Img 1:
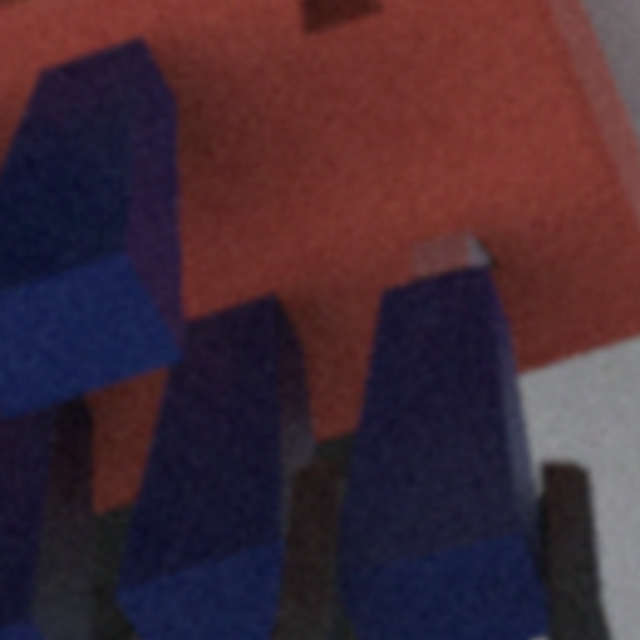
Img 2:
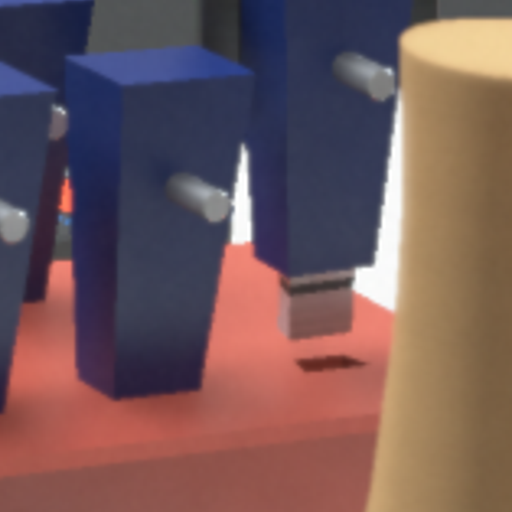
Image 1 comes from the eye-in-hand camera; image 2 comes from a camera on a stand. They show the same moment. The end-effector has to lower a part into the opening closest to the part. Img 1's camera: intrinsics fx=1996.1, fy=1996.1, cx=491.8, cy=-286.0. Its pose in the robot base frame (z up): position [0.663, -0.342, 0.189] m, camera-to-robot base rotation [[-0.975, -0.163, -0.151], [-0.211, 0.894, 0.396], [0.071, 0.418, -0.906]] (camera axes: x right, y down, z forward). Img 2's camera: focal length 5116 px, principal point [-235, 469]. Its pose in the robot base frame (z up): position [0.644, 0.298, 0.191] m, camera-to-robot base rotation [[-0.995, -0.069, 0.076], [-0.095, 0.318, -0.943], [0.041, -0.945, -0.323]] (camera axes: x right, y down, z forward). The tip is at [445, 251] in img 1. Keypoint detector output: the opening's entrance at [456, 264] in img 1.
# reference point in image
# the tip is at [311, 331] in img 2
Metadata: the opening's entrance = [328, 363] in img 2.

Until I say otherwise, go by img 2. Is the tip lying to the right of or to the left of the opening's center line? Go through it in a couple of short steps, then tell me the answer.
Tip at [311, 331], opening at [328, 363]
Gap along the axis ≈ 2.3 mm
Pushed straight in, it lands at [309, 352]
Its miss has a component of 19.0 px left
Scale that way ≈ 9.62 px/mm
Offset = 19.0 / 9.62 = 2.0 mm
Answer: Left
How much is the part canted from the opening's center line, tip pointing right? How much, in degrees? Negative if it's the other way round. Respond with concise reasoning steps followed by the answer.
Tip at [311, 331]
30 mm back along its center line: [321, 54]
If it were straight, that would be at [333, 53]
The difference has a component of 12.4 px left
At about 9.78 px/mm, that's 12.4 / 9.78 = 1.3 mm
Its tail end leans asin(1.3 / 30) = 2° that way, so its tip points right
Answer: 2
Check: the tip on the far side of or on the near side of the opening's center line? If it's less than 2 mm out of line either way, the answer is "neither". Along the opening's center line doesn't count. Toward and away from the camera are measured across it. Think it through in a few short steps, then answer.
Img 2: tip at [311, 331], opening at [328, 363]
Img 1: tip at [445, 251], opening at [456, 264]
Let g be the gap along the axis, d the offset away from img 2's camera, and s the offset to the right in img 2
s ≈ -2.0 mm
In img 2 it looks 3.1 mm out along the axis: 0.95 g + 0.3 d = 3.1
In img 1 it looks -1.2 mm out along the axis: 0.65 g - 0.73 d + 0.23 s = -1.2
Solving: g = 2.3 mm, d = 3.1 mm
Answer: Far side
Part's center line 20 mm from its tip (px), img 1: [446, 404]
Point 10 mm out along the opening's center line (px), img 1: [462, 334]
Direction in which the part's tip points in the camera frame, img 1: [-0.02, -0.43, 0.90]
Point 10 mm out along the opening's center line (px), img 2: [335, 271]
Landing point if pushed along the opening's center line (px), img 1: [444, 236]
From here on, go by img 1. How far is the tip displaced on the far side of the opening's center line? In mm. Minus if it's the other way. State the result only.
-3.6
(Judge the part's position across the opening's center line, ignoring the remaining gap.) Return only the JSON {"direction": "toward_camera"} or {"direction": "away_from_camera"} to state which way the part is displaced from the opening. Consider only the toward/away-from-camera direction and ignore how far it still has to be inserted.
{"direction": "toward_camera"}
